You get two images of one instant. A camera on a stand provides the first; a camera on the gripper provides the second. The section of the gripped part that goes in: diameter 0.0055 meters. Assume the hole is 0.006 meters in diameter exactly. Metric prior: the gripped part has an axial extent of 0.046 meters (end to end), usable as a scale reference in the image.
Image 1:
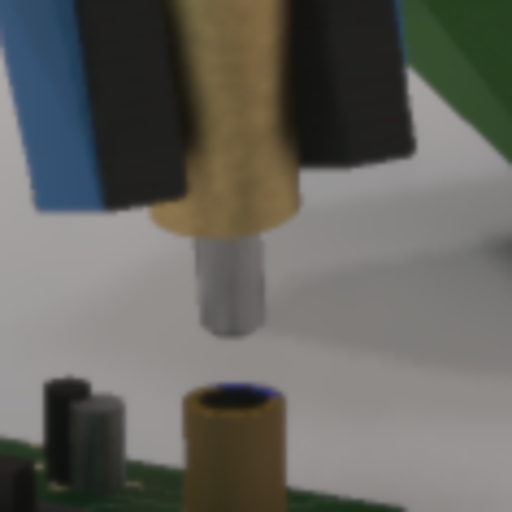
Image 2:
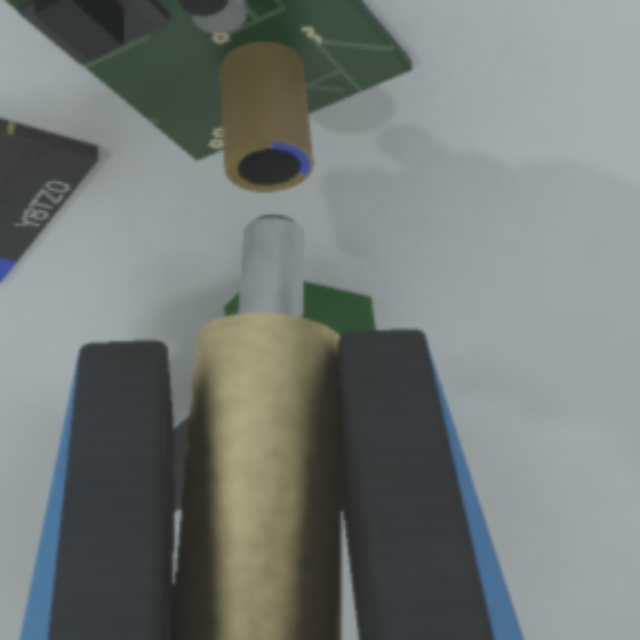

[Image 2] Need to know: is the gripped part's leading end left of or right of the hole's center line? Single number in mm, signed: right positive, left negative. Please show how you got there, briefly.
Leading end at (274, 224), hole at (269, 167)
Gap along the axis ≈ 6.2 mm
Pushed straight in, it lands at (270, 167)
Its miss has a component of 0.7 px right
Scale that way ≈ 10.65 px/mm
Offset = 0.7 / 10.65 = 0.1 mm
So: 0.1
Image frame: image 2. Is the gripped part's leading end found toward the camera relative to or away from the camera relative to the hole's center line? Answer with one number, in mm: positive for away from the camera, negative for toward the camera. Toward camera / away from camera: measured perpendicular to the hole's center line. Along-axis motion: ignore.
0.0
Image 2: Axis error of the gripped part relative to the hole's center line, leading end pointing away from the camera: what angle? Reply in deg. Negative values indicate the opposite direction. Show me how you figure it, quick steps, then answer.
If it were straight, the gripped part would be seen about 58° from end-on
It's seen about 63° from end-on
Its rear end leans 63 - 58 = 5° away from the camera, so its leading end points toward the camera
So: -5
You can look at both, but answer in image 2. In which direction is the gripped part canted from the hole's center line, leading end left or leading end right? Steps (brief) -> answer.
Leading end at (274, 224)
30 mm back along its center line: (257, 594)
If it were straight, that would be at (304, 584)
The difference has a component of 47.5 px left
At about 13.78 px/mm, that's 47.5 / 13.78 = 3.4 mm
Its rear end leans asin(3.4 / 30) = 7° that way, so its leading end points right
So: right
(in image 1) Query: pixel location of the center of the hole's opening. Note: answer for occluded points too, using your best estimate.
(234, 399)
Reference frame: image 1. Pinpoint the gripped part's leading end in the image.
(233, 328)
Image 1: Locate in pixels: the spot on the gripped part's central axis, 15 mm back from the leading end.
(221, 162)
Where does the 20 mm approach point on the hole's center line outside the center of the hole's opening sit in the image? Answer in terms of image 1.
(230, 167)
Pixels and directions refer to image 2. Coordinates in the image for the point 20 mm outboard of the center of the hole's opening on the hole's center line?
(285, 369)
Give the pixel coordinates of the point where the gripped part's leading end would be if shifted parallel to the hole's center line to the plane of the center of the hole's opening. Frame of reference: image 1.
(234, 399)
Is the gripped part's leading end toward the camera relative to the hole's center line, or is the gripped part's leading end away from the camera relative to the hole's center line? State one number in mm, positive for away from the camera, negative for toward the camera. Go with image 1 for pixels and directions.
0.0
